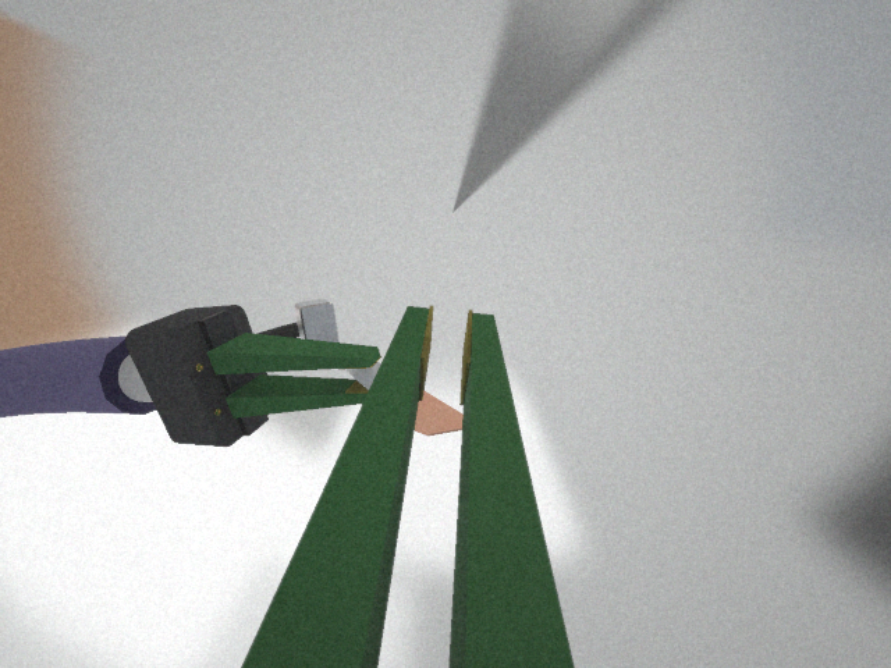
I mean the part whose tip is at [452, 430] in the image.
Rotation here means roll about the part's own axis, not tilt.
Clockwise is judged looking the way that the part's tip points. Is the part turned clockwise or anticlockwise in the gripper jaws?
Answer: Anticlockwise
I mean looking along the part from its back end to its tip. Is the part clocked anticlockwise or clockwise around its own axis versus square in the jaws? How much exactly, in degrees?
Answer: Anticlockwise, 16°
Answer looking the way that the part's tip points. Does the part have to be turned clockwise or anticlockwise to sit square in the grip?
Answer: Clockwise
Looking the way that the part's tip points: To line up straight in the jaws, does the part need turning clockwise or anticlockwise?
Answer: Clockwise
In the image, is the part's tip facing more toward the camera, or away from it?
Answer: Toward
